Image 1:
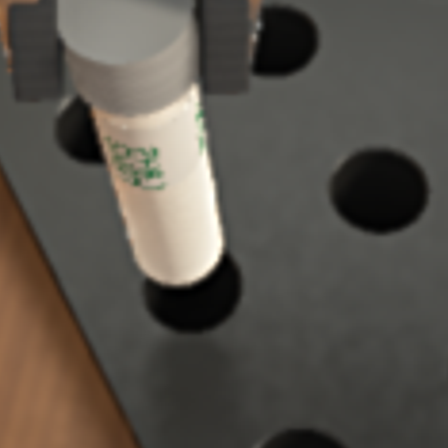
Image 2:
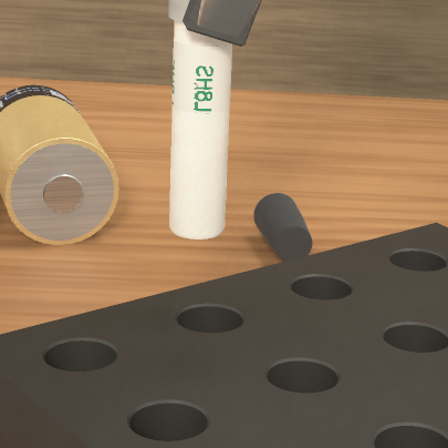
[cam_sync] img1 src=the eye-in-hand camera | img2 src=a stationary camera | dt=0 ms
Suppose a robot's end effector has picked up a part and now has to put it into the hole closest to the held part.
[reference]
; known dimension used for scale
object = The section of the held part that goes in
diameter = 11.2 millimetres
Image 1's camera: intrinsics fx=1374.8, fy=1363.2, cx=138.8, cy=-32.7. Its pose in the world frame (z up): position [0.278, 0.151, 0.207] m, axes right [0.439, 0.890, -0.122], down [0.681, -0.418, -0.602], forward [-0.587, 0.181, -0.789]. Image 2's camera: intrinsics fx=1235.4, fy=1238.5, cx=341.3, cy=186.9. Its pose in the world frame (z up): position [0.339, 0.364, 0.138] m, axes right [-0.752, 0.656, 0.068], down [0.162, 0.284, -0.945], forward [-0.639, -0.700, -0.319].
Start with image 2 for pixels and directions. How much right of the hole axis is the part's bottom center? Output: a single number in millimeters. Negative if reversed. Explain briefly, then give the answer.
Bottom at x=196, y=230, hole at x=210, y=317
Gap along the axis ≈ 19.6 mm
Pushed straight in, it lands at x=194, y=318
Its miss has a component of 16.2 px left
Scale that way ≈ 4.84 px/mm
Offset = 16.2 / 4.84 = 3.3 mm
So: -3.3
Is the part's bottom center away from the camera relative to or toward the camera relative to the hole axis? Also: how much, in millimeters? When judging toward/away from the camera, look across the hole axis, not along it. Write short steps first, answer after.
Image 2: bottom at x=196, y=230, hole at x=210, y=317
Image 1: bottom at x=178, y=246, hole at x=191, y=285
Let g be the gap along the axis, d the offset away from image 2's camera, and s the offset to the right in image 2
s ≈ -3.3 mm
In image 2 it looks 17.5 mm out along the axis: 0.91 g + 0.42 d = 17.5
In image 1 it looks -0.6 mm across the axis (right is positive): -0.94 d + 0.34 s = -0.6
Solving: g = 19.5 mm, d = -0.6 mm
So: Toward, 0.6 mm
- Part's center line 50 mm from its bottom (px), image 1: x=127, y=24
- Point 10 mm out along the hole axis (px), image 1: x=184, y=254
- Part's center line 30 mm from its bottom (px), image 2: x=201, y=85
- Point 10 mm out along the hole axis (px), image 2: x=211, y=273
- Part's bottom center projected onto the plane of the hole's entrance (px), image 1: x=192, y=308
